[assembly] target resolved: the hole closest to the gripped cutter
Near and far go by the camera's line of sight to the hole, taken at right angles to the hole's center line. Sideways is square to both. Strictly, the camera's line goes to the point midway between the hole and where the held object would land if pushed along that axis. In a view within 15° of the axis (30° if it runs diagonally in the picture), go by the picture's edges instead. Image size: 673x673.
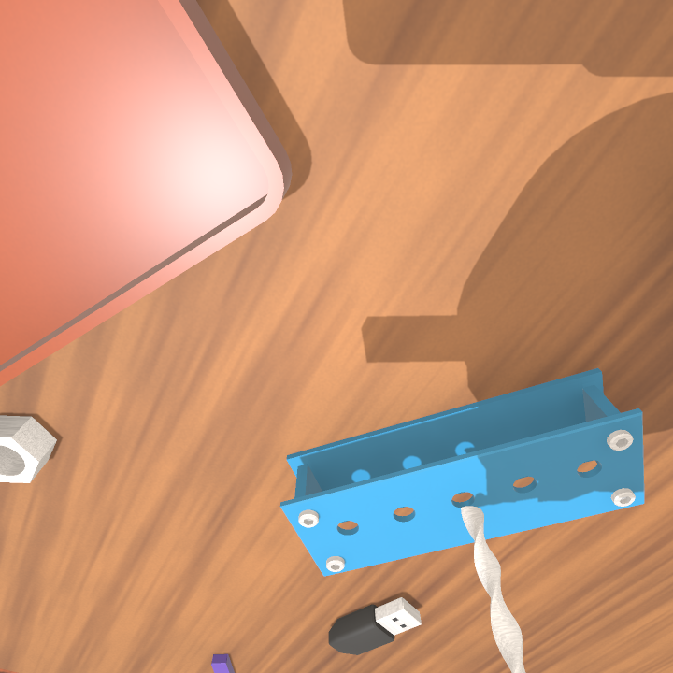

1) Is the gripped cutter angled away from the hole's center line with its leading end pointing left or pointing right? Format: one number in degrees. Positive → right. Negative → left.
+2

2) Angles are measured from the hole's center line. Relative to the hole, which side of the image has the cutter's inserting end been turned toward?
Right

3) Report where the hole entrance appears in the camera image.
(463, 499)

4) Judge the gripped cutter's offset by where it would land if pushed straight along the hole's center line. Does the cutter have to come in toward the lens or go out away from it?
in

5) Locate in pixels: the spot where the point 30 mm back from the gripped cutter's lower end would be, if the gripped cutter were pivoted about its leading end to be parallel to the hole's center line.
(518, 649)

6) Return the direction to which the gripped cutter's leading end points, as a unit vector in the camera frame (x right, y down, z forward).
[0.03, -0.48, 0.88]

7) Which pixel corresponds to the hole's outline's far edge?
(465, 507)

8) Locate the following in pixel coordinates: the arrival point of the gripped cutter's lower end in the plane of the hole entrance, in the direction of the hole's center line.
(468, 501)

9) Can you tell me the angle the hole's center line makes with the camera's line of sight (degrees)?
52°

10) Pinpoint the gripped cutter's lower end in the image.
(471, 509)

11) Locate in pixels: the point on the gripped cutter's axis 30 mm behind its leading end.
(511, 649)

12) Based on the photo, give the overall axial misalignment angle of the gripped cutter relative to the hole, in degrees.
2°
